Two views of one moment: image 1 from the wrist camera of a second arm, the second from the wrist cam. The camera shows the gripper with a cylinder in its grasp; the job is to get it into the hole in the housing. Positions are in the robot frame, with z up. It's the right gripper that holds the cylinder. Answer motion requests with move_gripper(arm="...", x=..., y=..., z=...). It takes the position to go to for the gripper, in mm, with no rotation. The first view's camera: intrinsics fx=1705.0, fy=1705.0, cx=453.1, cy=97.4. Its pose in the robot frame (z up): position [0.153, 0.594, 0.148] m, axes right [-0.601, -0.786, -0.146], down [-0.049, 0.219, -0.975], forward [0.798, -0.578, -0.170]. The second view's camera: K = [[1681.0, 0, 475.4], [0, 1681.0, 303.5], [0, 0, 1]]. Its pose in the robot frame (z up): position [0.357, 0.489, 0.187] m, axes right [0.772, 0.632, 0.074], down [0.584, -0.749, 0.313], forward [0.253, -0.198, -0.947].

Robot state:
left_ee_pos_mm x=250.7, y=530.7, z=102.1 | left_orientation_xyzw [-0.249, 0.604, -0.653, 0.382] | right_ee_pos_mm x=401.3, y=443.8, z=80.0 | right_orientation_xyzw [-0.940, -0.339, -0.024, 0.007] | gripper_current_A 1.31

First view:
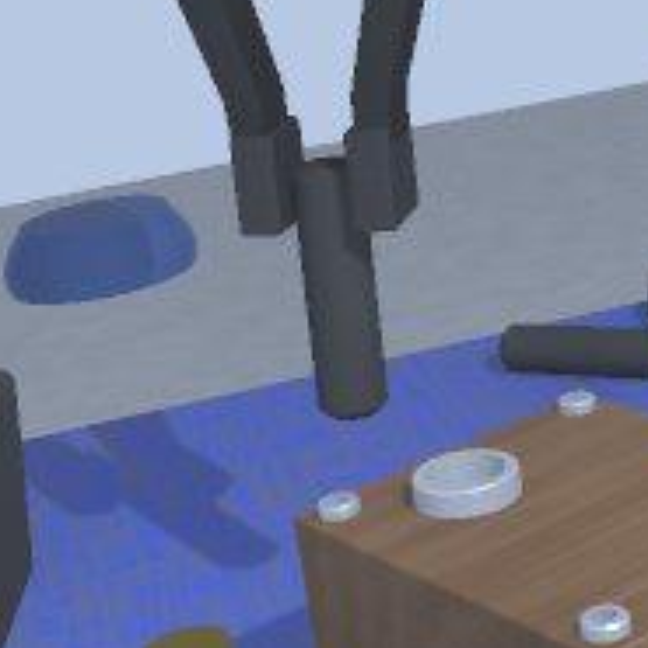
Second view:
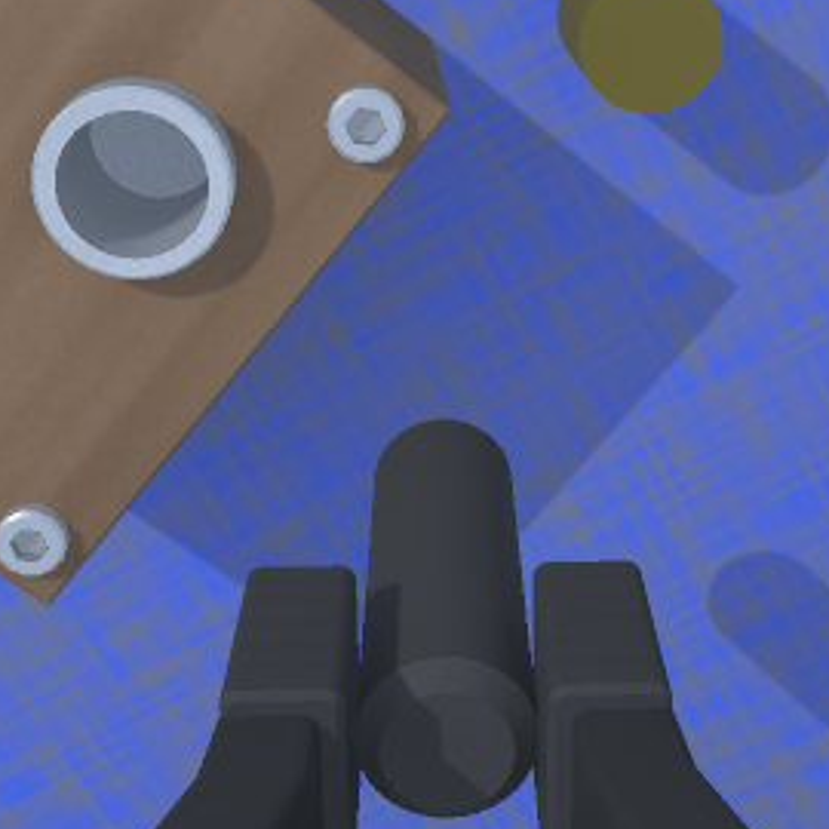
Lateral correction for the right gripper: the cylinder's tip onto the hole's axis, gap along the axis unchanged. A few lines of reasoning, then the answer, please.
Now at x=401.3, y=443.8, z=80.0
Move by x=-38.3, y=4.7, z=0.0
x: 401.3 - 38.3 = 363.0
y: 443.8 + 4.7 = 448.5
z: 80.0 + 0.0 = 80.0
Final answer: move_gripper(arm="right", x=363.0, y=448.5, z=80.0)
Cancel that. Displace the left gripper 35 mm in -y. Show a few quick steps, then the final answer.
Now at x=250.7, y=530.7, z=102.1
Move by x=0.0, y=-35.0, z=0.0
x: 250.7 + 0.0 = 250.7
y: 530.7 - 35.0 = 495.7
z: 102.1 + 0.0 = 102.1
Final answer: move_gripper(arm="left", x=250.7, y=495.7, z=102.1)
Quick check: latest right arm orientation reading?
[-0.940, -0.339, -0.024, 0.007]
